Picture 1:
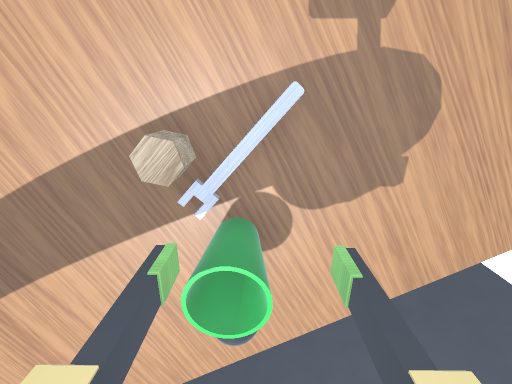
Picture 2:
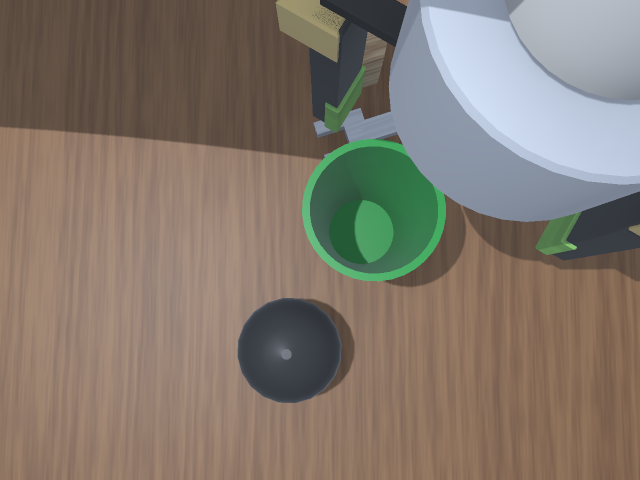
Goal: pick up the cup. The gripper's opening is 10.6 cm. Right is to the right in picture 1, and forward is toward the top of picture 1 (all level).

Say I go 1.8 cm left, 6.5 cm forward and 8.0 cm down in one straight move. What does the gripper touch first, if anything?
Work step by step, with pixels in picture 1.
Path of the gripper's tip: (255, 258) to (236, 145)
Height above the table: 9.0 cm to 0.9 cm
After 6.4 cm, a finger hits the hexagonal wooden block at (176, 169).
Answer: The hexagonal wooden block
